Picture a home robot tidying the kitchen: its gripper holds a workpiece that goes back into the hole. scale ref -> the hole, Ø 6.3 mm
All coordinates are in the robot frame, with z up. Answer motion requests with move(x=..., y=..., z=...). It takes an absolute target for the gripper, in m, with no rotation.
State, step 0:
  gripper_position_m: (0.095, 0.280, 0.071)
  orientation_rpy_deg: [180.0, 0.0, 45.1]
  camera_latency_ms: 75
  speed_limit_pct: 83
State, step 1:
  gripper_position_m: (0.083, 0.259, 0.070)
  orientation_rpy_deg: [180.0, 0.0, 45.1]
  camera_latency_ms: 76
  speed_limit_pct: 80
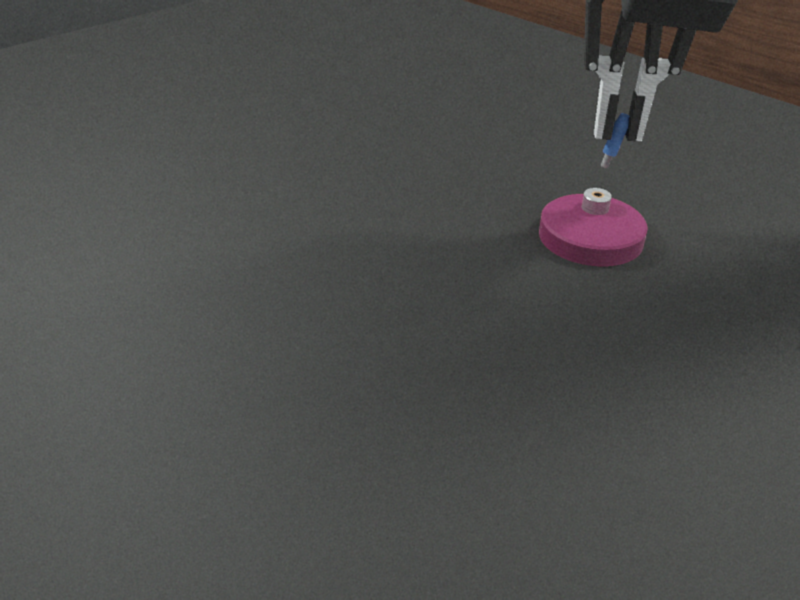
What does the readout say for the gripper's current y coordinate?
0.259 m

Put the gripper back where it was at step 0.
move(x=0.095, y=0.280, z=0.071)

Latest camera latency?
76 ms

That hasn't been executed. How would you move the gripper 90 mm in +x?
move(x=0.173, y=0.259, z=0.070)
